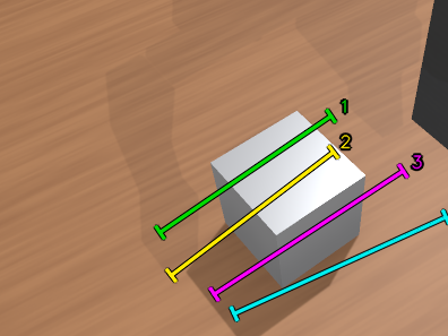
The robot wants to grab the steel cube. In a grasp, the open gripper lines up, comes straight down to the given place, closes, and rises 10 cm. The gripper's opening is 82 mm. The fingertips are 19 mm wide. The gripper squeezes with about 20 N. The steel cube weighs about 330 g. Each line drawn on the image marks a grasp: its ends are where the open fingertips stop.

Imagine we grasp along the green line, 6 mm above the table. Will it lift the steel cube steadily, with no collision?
No
